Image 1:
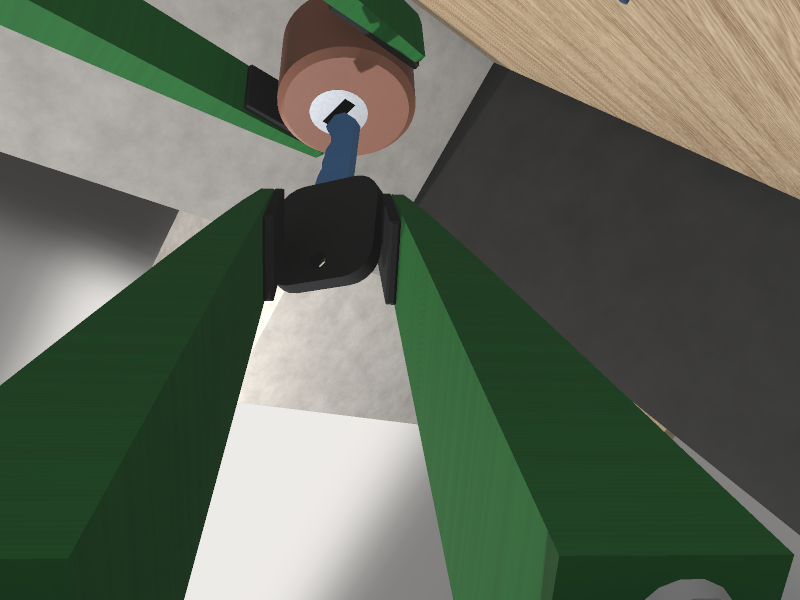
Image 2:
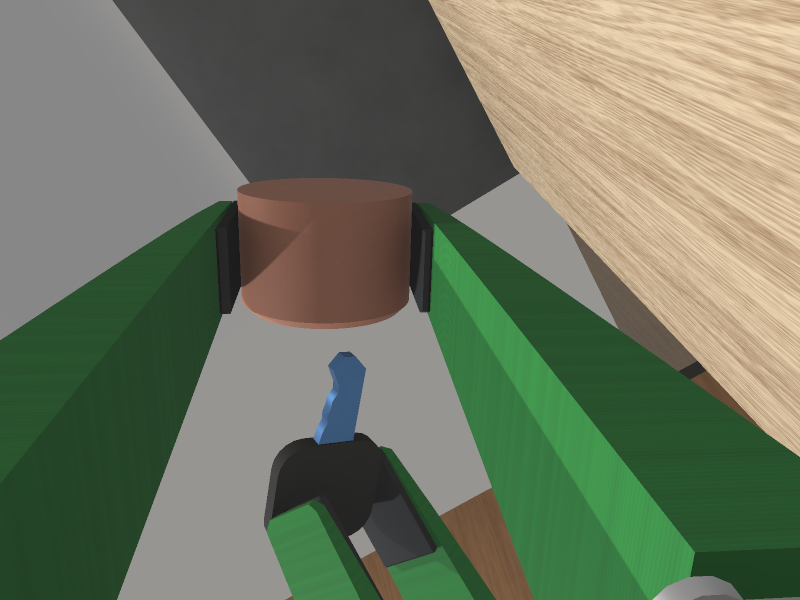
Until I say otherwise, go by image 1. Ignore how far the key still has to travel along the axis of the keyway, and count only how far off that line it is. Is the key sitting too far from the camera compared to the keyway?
No
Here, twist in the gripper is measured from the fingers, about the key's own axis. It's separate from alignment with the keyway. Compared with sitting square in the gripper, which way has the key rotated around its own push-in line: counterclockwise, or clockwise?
It has rotated counterclockwise, by 29 degrees.
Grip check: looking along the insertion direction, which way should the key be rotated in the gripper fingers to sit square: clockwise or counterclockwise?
Clockwise
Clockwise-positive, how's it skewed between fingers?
-29°
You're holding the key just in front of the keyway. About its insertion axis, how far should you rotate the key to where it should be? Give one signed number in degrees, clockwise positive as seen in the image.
-25°
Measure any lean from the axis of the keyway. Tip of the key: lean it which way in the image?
Left
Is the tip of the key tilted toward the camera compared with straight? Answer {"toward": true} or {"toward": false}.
{"toward": true}
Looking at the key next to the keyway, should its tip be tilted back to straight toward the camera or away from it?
Its tip should be tilted back away from the camera.
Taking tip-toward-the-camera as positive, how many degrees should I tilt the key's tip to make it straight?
-7 degrees
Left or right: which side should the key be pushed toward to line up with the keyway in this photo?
left
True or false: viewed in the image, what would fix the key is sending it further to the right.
False
